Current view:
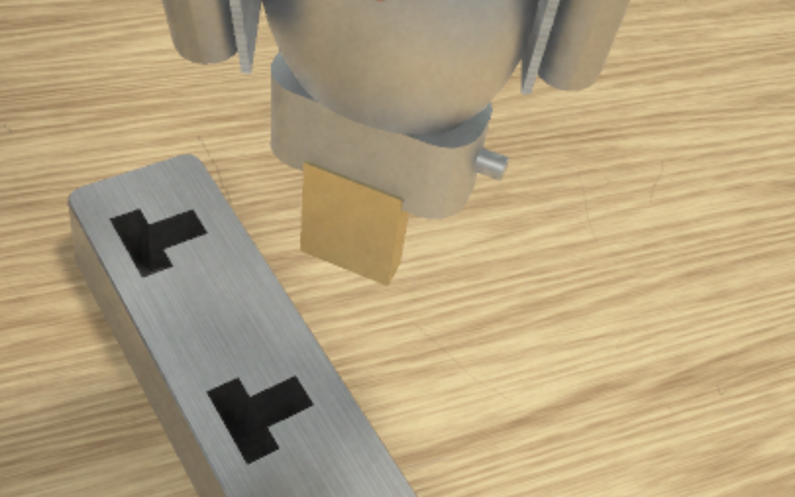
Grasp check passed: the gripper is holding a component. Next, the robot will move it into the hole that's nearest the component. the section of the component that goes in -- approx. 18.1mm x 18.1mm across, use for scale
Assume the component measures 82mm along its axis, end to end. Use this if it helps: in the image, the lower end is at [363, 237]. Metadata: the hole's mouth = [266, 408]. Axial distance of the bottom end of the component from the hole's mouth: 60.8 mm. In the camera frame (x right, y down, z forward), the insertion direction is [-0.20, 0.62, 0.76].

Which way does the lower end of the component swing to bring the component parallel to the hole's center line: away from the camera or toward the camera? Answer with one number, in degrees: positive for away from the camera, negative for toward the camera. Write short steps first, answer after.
If it were straight, the component would be seen about 38° from end-on
It's seen about 39° from end-on
Its back end leans 39 - 38 = 1° away from the camera, so its lower end points toward the camera
Final answer: 1

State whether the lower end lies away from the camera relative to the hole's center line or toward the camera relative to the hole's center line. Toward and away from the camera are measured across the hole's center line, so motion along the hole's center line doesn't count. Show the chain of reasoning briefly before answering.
Lower end at [363, 237], hole at [266, 408]
Gap along the axis ≈ 60.8 mm
Pushed straight in, it lands at [324, 389]
Its miss has a component of 29.6 px away from the camera
Scale that way ≈ 3.81 px/mm
Offset = 29.6 / 3.81 = 7.8 mm
Final answer: away

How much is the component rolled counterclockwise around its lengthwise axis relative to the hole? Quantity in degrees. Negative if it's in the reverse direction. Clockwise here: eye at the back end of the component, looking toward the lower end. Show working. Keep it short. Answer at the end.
Across its lower end, its midline runs from [323, 221] to [404, 253]
Matched to the hole, that would run from [340, 207] to [387, 268]
So it's rolled about 34° counterclockwise
Final answer: 34

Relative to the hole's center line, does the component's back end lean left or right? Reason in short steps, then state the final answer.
Lower end at [363, 237]
50 mm back along its center line: [388, 32]
If it were straight, that would be at [413, 41]
The difference has a component of 26.6 px left
At about 6.51 px/mm, that's 26.6 / 6.51 = 4.1 mm
Its back end leans asin(4.1 / 50) = 5° that way, so its lower end points right
Final answer: left

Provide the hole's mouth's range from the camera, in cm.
23.4 cm

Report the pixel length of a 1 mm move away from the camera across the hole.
3.9

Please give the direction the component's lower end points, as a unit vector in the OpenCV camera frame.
[-0.12, 0.65, 0.75]

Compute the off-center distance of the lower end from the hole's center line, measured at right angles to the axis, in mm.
14.8
